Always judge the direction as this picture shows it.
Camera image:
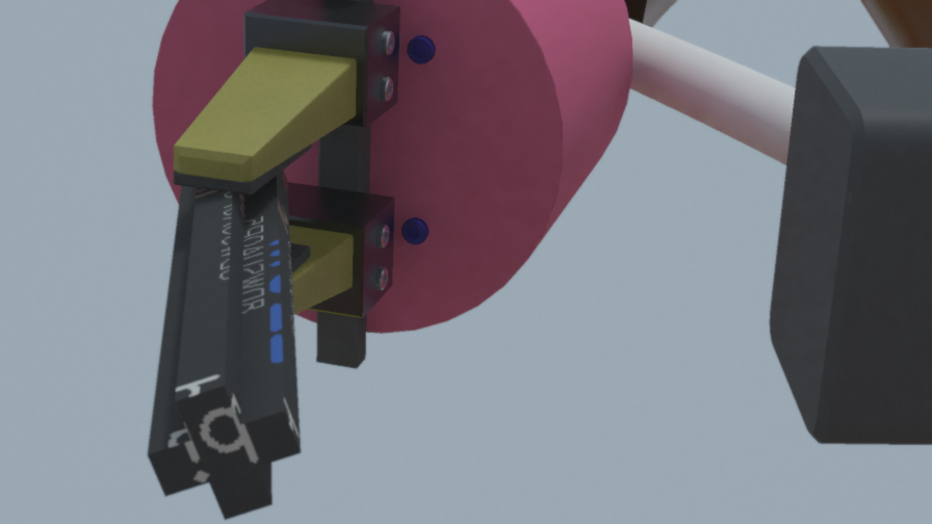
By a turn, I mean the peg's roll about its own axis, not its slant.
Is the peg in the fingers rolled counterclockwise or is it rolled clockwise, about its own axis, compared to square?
Counterclockwise
